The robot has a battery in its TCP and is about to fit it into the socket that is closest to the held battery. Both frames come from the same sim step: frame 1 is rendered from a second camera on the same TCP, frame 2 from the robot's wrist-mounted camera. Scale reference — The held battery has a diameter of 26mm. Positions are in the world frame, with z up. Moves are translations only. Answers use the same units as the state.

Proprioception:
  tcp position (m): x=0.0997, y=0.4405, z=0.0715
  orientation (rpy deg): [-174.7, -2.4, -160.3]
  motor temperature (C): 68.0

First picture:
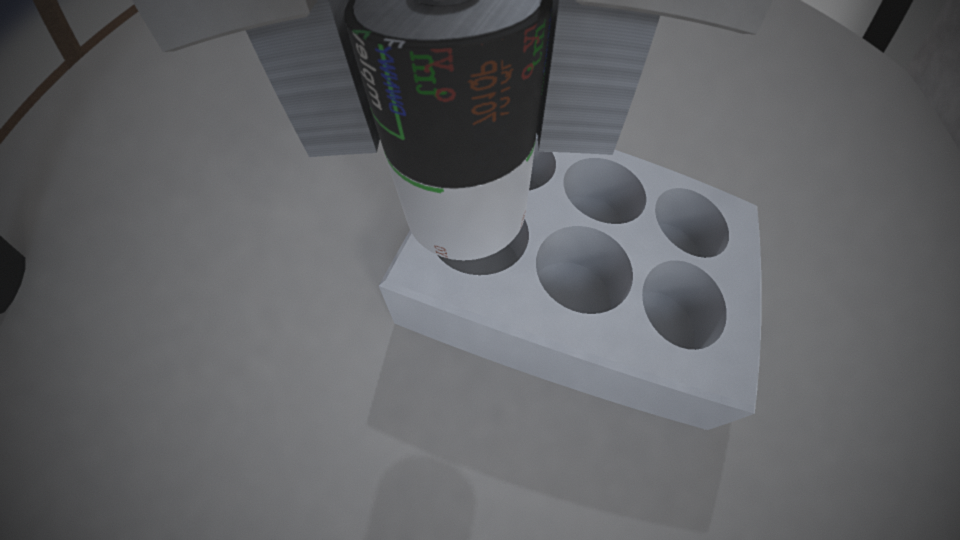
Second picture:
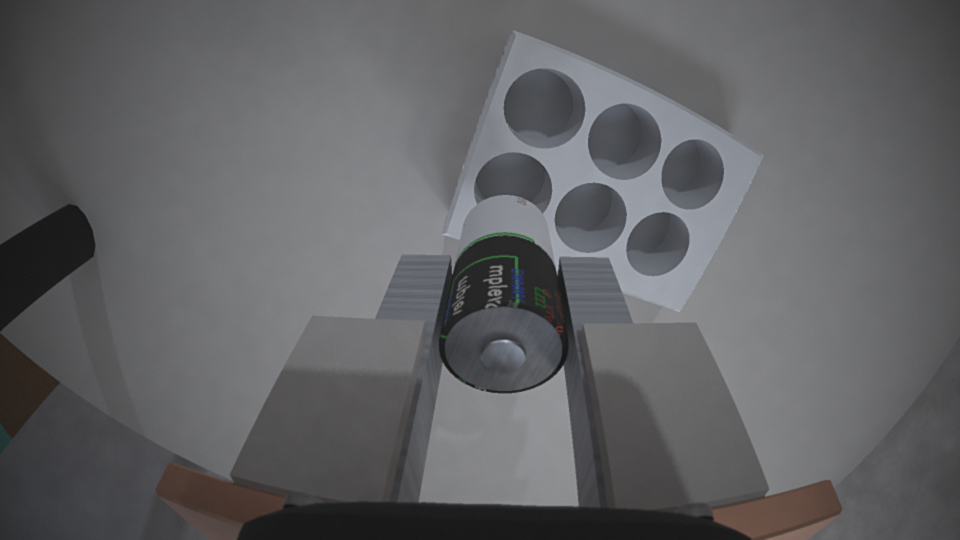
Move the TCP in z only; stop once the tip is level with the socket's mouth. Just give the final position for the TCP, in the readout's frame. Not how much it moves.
x=0.0997, y=0.4405, z=0.0513

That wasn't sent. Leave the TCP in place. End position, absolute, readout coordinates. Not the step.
x=0.0997, y=0.4405, z=0.0715

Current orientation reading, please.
[-174.7, -2.4, -160.3]
